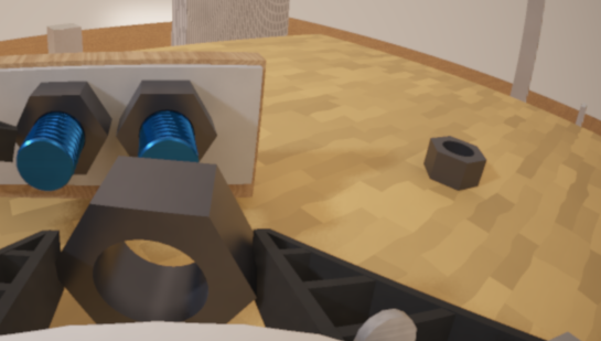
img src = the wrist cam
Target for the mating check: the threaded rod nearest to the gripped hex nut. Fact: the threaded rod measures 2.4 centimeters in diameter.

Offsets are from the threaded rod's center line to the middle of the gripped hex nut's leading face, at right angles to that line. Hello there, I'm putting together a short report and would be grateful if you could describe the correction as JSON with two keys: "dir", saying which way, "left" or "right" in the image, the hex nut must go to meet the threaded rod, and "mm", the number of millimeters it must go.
{"dir": "right", "mm": 1.7}

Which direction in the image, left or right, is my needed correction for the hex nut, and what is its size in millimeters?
Right, 1.7 mm

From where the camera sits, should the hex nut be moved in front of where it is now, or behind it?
behind

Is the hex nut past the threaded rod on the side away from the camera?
No

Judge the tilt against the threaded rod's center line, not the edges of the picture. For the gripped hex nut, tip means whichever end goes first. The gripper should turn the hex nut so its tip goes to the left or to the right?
So the tip goes to the left.

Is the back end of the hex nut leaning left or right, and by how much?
Left, 11.4°
